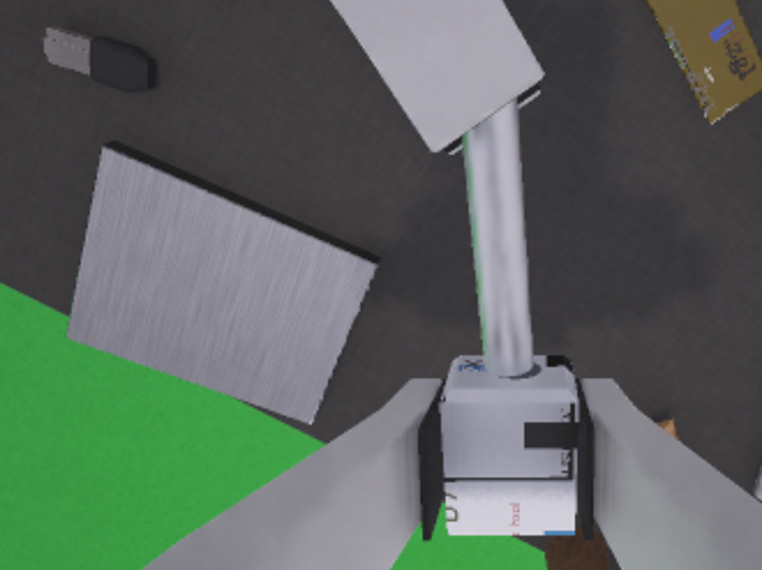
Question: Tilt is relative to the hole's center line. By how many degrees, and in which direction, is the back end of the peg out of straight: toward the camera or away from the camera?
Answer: 6°, toward the camera
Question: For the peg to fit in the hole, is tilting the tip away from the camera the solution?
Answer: No
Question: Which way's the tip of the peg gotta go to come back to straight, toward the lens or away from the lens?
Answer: Toward
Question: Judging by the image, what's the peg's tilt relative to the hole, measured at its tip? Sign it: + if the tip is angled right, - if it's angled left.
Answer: 3°
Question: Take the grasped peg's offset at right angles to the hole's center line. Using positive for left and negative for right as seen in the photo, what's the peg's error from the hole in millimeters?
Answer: +1.6 mm
